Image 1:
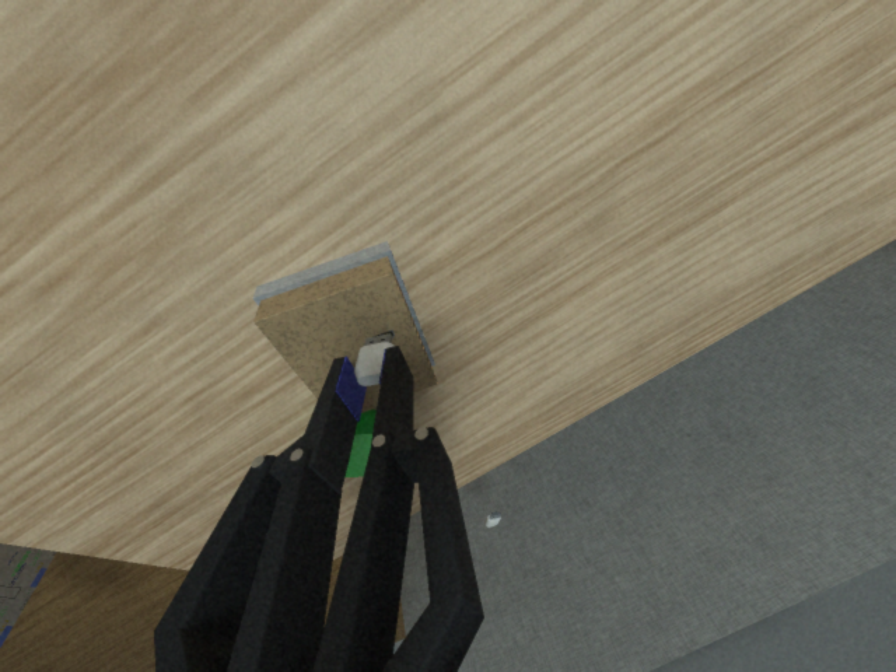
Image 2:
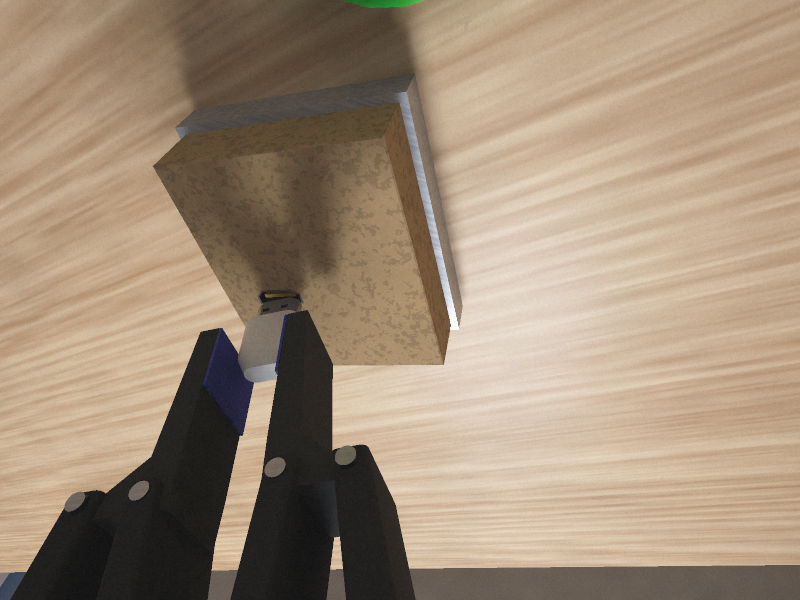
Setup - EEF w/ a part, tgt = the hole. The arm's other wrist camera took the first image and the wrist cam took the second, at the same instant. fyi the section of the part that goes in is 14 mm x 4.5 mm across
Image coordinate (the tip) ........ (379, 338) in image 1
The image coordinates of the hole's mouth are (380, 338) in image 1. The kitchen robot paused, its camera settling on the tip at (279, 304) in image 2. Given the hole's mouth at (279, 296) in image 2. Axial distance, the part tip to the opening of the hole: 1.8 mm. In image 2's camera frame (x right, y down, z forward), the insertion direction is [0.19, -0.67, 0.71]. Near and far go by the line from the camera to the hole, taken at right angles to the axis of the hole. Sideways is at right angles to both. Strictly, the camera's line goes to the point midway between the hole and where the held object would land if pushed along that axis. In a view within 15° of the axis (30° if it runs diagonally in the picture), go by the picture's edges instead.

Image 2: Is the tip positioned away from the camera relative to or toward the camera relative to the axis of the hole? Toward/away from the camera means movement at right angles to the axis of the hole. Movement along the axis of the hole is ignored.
Away

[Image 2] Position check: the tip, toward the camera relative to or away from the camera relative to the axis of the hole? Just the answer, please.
Away

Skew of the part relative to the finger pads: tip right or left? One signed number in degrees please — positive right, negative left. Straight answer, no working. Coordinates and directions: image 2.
0
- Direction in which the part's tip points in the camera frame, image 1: [-0.04, -0.65, 0.76]
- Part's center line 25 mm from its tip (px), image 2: (268, 360)
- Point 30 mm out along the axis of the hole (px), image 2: (242, 366)
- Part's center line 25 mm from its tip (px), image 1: (373, 372)
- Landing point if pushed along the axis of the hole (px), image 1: (379, 336)
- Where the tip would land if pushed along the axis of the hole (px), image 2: (281, 300)

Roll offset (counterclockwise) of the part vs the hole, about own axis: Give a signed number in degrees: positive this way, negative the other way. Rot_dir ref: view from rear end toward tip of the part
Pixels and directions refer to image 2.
0

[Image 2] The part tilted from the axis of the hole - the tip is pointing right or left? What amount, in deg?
Left, 11 degrees

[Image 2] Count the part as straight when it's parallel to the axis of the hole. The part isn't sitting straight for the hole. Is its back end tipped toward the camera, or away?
Toward
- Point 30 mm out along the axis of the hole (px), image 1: (387, 376)
